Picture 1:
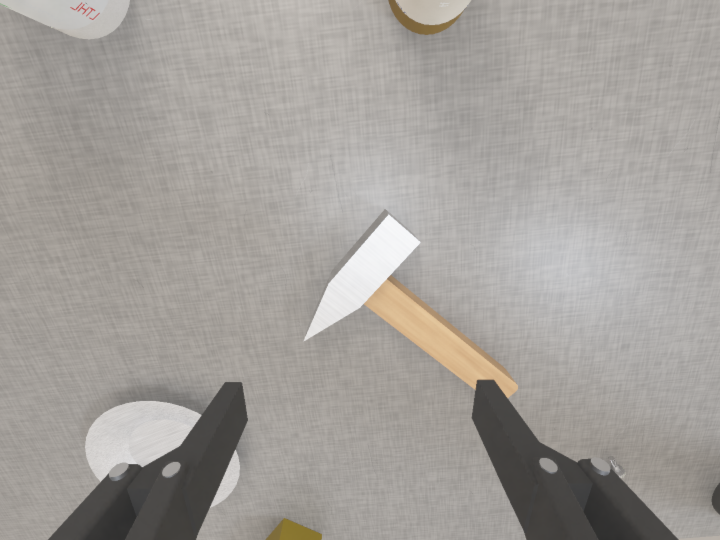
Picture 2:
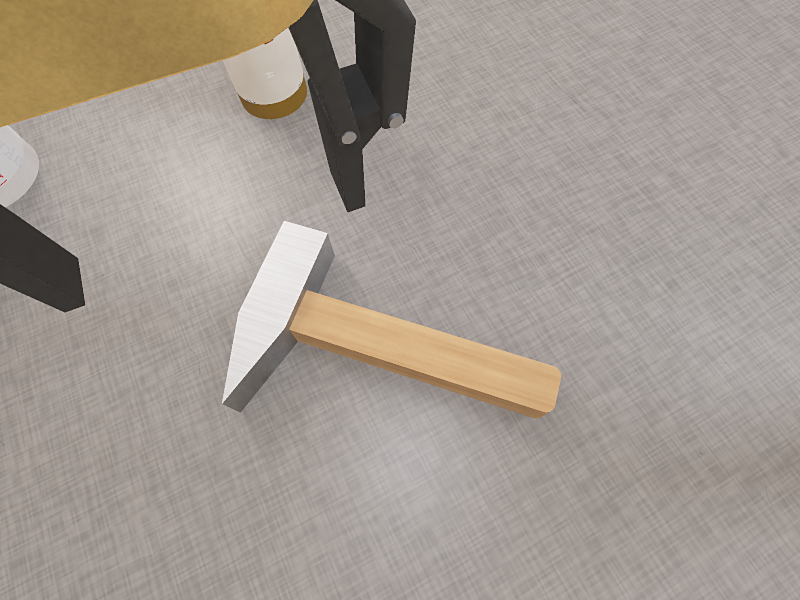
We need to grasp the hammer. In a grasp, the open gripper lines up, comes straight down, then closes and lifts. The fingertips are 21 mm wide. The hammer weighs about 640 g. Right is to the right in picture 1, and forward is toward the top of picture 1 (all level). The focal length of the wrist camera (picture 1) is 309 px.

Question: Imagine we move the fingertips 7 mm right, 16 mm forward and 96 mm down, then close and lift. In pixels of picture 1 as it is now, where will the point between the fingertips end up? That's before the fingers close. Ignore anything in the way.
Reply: (368, 284)

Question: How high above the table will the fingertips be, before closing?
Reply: 31 mm

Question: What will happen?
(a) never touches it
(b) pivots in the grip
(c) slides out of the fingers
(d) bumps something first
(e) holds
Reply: a

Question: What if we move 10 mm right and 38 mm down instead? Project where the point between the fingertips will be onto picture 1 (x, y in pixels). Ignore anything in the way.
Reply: (378, 350)

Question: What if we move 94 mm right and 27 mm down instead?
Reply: (543, 361)

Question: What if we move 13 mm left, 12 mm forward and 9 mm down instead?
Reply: (329, 364)

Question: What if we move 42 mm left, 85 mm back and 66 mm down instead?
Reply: (300, 430)

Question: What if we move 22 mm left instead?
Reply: (308, 401)

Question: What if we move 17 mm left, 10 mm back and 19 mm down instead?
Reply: (325, 389)

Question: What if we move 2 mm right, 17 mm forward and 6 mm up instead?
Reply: (364, 377)

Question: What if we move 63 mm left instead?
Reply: (212, 401)
